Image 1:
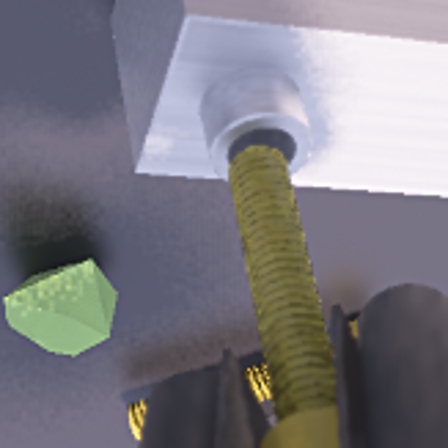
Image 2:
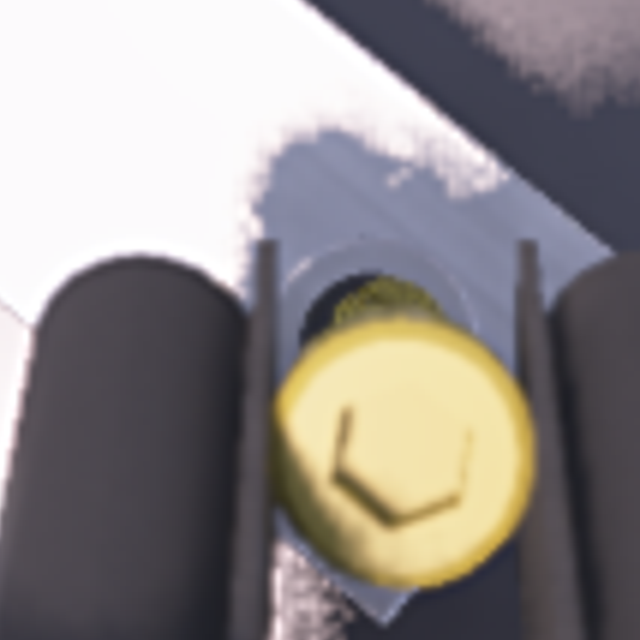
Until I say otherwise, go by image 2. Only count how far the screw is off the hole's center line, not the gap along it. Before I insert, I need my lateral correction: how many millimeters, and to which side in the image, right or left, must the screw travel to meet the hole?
1.2 mm, left
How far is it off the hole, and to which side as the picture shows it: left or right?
1.2 mm to the right
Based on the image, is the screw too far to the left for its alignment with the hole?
No
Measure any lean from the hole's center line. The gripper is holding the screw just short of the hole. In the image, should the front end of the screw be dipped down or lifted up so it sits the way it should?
down
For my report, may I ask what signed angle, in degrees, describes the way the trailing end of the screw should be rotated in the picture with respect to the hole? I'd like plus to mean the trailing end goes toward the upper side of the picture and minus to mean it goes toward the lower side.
+4°
